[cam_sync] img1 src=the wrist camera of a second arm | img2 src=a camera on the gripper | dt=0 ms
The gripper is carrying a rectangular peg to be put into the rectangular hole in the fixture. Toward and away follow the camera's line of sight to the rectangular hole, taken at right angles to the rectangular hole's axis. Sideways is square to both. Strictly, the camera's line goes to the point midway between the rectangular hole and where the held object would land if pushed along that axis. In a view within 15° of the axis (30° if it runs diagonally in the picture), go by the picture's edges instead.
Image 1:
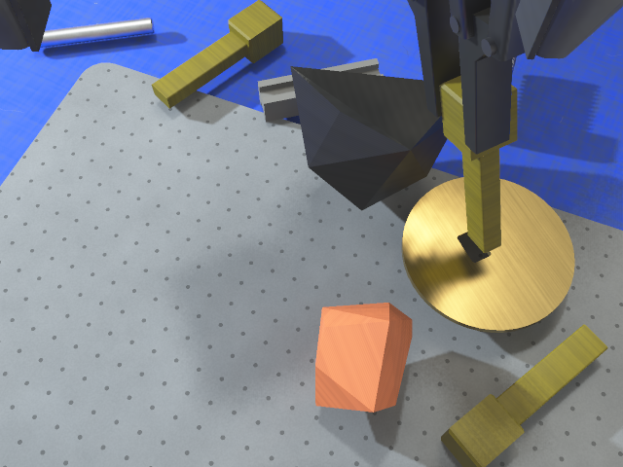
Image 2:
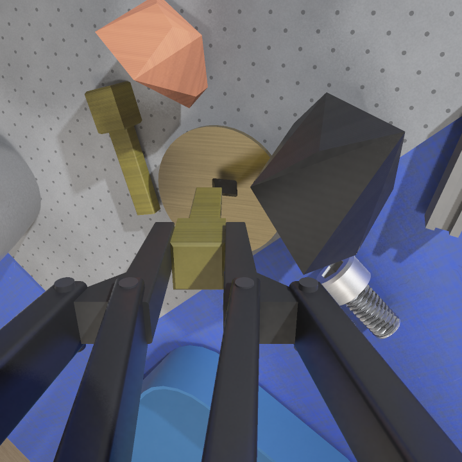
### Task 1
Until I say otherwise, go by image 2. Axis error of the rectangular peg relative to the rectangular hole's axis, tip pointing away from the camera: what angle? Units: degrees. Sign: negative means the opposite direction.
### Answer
17.7
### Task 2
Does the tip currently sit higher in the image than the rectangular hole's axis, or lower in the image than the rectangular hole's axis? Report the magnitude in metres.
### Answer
Higher, 0.0026 m
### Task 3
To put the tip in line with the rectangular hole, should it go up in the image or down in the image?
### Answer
Down
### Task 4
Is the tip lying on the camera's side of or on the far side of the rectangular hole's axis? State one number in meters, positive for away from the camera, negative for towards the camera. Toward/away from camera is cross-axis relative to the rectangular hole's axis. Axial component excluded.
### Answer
0.0020
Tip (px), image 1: [484, 239]
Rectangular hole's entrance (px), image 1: [474, 245]
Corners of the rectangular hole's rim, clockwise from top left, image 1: [456, 236], [474, 228], [492, 254], [473, 263]
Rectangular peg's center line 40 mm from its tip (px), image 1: [480, 160]
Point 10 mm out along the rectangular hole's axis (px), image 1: [479, 234]
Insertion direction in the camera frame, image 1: [0.00, 0.46, 0.89]
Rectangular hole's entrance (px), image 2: [224, 187]
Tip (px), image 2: [209, 195]
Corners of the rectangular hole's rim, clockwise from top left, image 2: [211, 178], [236, 180], [237, 197], [212, 194]
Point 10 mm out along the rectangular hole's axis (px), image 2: [216, 195]
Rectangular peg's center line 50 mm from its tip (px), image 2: [202, 239]
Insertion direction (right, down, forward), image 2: [0.35, -0.45, 0.82]
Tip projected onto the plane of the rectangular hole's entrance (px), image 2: [218, 186]
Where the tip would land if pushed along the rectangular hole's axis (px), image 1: [477, 252]
